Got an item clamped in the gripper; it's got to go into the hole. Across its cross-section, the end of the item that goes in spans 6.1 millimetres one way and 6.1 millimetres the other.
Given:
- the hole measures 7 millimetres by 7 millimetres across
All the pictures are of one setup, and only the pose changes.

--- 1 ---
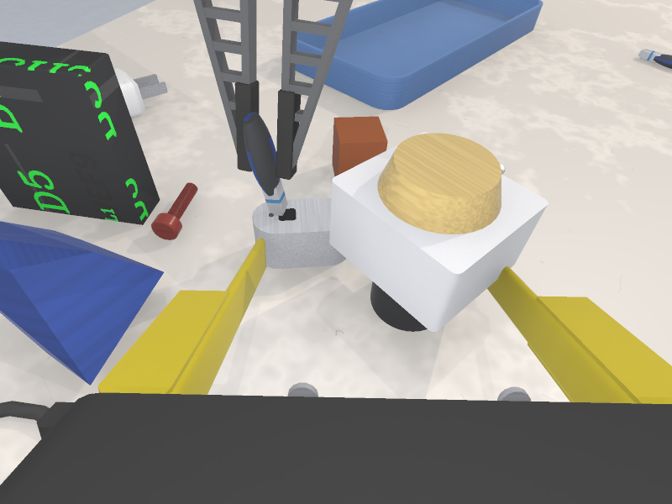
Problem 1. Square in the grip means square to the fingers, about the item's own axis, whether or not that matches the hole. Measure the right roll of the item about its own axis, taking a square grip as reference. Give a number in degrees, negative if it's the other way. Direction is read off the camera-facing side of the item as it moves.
0
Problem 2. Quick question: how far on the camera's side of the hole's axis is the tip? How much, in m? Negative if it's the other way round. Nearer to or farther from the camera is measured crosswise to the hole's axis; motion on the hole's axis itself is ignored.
-0.001
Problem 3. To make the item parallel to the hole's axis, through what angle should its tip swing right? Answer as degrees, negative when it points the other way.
-10
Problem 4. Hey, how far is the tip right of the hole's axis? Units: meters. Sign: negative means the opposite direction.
-0.003
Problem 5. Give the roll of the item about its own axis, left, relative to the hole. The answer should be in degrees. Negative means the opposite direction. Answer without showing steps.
21
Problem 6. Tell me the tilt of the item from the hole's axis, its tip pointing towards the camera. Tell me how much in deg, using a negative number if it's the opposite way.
2
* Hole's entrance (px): (287, 214)

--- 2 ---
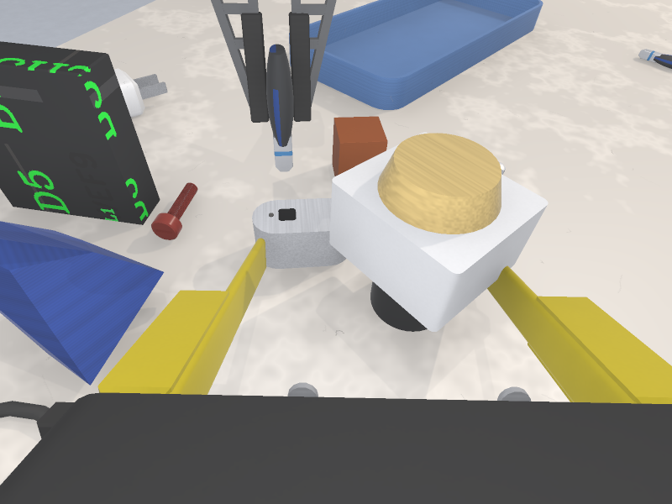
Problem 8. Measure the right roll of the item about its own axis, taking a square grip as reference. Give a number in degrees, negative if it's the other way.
0
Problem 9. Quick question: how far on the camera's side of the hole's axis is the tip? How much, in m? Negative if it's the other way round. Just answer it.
0.000
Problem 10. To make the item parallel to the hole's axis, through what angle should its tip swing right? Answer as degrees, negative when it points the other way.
0
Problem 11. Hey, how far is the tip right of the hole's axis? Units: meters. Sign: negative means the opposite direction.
0.000
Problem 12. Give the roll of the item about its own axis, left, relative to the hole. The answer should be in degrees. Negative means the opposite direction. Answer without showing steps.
0
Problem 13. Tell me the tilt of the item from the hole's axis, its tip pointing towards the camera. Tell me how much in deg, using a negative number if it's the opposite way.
0
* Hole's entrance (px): (287, 214)

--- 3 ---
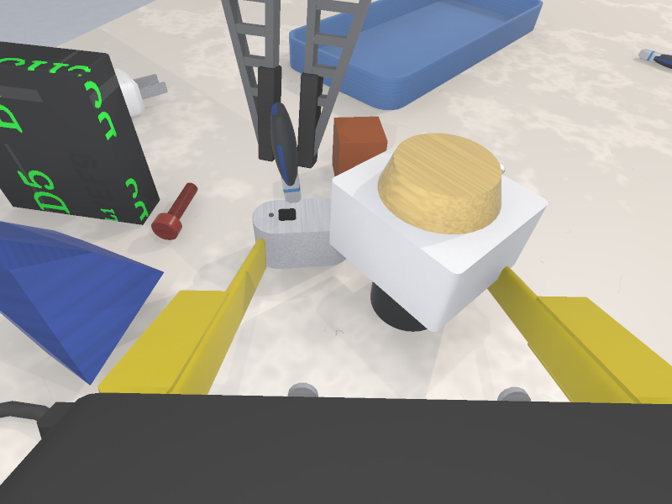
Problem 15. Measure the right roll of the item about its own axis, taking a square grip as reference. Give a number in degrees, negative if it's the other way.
19
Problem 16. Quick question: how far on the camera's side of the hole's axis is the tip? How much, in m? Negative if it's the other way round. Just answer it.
-0.002
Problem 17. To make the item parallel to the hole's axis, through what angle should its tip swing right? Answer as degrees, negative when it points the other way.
-5
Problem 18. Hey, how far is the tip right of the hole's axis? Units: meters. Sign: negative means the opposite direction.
0.003
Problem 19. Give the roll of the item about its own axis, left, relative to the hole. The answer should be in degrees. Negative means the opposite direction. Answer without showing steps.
1
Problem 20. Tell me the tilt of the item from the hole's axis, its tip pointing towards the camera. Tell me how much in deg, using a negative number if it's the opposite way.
-8
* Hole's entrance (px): (287, 214)

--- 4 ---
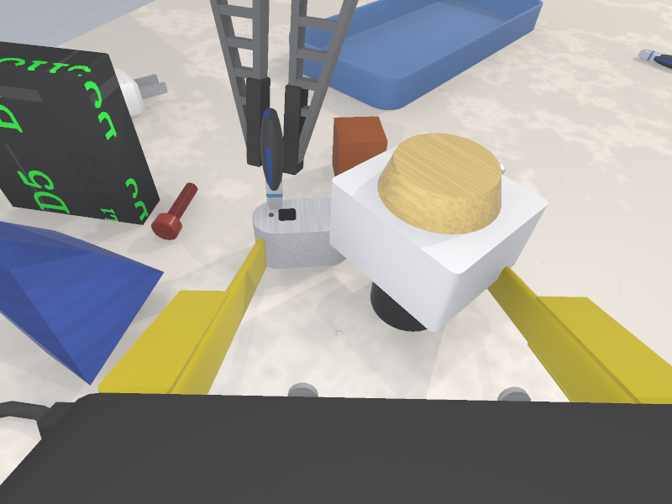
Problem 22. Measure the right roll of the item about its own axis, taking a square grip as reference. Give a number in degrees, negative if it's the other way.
25
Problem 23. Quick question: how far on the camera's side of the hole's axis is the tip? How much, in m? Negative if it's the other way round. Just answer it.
-0.005
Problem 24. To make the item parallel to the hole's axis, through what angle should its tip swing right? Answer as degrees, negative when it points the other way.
2
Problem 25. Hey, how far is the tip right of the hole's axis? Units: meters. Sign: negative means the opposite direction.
-0.005
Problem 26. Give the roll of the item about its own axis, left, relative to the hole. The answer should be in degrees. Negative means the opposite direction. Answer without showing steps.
0
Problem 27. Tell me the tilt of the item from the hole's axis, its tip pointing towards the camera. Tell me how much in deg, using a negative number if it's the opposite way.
-2
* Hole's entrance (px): (287, 214)

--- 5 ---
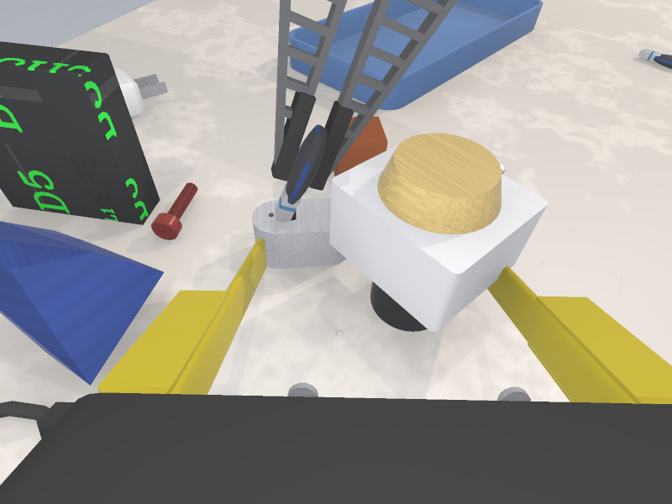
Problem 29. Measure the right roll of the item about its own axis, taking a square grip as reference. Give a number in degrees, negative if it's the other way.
0
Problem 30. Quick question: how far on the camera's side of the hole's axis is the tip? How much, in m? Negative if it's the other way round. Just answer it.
0.003
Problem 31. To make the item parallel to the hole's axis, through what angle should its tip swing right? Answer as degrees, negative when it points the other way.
21
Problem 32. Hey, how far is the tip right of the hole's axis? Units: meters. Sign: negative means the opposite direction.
-0.003
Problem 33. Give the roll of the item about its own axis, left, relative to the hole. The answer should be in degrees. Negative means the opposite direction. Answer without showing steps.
0
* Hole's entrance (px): (287, 214)

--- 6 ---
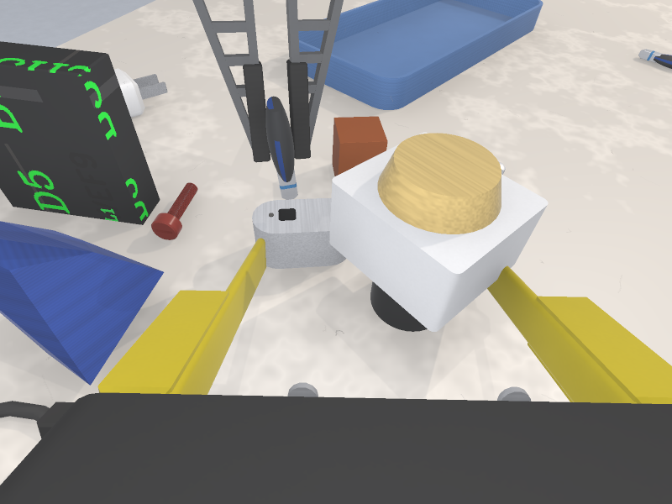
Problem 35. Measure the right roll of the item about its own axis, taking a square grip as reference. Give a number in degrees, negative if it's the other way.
0
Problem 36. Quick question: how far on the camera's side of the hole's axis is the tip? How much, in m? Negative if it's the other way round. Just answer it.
0.000
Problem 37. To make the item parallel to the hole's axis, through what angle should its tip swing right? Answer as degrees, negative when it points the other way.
-5
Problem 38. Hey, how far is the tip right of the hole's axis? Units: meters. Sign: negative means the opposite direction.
0.001
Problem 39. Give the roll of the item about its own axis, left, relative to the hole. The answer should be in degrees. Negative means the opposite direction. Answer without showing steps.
-5
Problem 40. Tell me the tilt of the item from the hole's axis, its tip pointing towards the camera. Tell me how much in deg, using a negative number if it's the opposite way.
-8
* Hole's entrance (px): (287, 214)

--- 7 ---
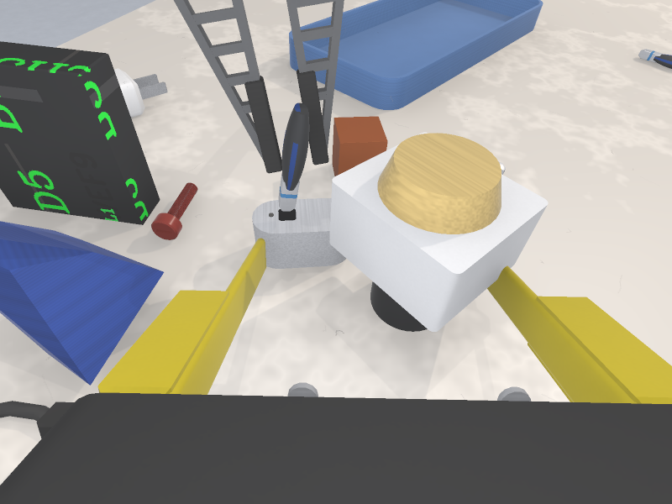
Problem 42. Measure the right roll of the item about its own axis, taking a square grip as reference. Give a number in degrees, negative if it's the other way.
0
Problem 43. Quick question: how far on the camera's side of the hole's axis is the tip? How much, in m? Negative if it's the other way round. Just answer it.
0.002
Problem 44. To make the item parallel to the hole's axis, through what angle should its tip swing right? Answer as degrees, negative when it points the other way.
9
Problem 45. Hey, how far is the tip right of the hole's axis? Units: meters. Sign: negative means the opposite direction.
0.000
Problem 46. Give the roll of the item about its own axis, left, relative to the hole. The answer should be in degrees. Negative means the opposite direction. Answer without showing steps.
-2
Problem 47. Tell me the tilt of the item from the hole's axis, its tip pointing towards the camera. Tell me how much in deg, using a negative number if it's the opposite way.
1
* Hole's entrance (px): (287, 214)

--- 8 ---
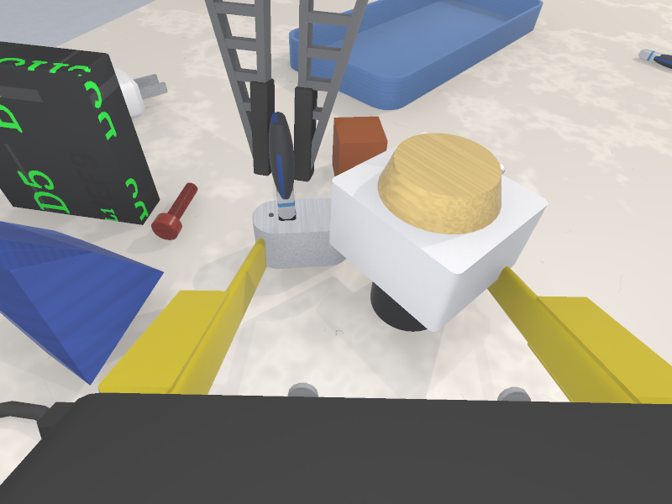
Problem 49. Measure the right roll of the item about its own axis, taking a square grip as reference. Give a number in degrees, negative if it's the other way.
21
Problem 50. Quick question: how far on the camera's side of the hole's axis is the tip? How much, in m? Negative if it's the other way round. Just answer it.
0.006
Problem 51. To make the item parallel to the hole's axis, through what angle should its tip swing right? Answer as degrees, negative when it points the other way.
-1
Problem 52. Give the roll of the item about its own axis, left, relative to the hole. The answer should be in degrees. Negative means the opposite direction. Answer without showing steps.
-3
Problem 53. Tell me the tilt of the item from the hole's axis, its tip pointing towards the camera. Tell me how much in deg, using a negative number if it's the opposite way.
-2
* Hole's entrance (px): (287, 214)
